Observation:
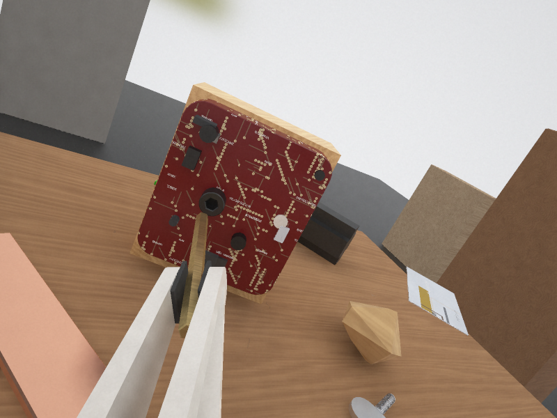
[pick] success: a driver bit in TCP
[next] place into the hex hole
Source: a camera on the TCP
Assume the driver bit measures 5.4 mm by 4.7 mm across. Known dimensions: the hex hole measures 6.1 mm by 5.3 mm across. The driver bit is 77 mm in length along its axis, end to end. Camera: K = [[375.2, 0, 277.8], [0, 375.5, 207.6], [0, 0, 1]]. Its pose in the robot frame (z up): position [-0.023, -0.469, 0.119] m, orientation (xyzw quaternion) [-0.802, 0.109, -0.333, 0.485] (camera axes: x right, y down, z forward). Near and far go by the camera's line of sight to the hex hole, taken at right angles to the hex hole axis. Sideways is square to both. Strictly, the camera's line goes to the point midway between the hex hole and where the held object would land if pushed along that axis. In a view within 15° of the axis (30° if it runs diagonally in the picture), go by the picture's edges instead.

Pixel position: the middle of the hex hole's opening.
x=211, y=204
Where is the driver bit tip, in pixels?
x=202, y=217
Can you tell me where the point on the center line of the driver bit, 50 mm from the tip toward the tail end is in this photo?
x=195, y=276
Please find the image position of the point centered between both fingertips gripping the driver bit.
x=198, y=276
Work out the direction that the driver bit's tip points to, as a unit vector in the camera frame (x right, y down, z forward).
[-0.14, -0.36, 0.92]
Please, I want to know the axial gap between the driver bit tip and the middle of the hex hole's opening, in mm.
8.5 mm
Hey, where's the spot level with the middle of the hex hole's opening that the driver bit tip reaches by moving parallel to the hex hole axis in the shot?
x=205, y=210
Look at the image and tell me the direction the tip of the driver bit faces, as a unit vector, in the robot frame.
[0.43, 0.90, -0.04]
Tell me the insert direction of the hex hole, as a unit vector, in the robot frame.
[0.53, 0.85, 0.00]
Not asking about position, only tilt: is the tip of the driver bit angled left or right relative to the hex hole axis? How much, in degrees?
left, 7°
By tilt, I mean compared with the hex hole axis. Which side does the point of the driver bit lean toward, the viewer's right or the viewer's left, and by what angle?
The viewer's left, 7°
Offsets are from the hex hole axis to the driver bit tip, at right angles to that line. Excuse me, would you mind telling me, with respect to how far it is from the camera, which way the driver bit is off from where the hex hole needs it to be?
Too far from the camera
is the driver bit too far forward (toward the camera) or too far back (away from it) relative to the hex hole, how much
too far back, 4.0 mm
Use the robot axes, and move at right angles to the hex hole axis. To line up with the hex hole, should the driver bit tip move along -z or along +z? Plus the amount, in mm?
+z, 4.0 mm
